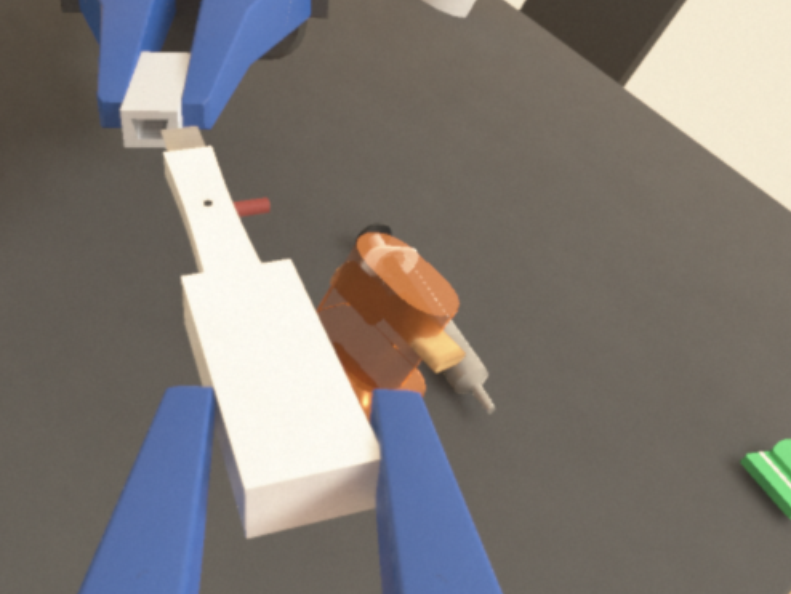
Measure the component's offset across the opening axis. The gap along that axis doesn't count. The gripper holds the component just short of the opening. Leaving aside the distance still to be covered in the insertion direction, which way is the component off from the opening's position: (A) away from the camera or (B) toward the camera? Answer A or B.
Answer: B

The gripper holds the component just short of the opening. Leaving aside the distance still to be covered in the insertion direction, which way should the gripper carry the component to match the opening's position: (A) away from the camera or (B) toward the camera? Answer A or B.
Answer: A

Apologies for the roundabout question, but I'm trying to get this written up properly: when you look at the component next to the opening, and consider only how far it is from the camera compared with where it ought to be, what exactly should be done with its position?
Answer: Move it farther from the camera

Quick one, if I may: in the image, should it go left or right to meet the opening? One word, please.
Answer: left

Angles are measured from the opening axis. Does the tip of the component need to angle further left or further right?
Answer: Further right

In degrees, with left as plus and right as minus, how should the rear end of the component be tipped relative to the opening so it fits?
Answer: +16°

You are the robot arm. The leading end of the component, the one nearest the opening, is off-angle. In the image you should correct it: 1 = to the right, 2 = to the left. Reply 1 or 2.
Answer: 1
